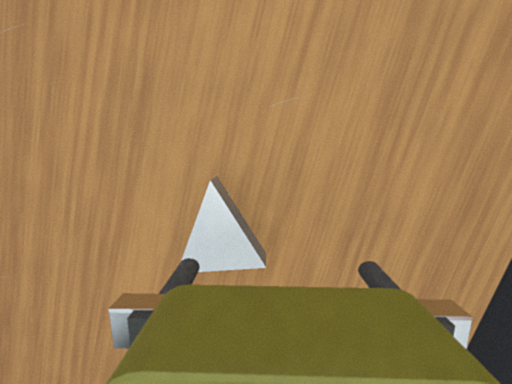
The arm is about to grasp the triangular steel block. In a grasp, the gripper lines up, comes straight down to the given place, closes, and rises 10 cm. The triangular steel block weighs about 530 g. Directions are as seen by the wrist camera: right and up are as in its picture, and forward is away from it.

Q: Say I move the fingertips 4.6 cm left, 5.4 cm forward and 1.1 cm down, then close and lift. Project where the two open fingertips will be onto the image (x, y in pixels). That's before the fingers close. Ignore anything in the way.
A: (161, 260) and (277, 262)

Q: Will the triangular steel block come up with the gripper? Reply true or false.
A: false

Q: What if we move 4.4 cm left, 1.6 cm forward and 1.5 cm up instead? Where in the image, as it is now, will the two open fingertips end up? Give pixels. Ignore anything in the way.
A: (143, 238) and (284, 240)

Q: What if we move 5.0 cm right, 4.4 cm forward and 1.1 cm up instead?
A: (273, 236) and (397, 238)
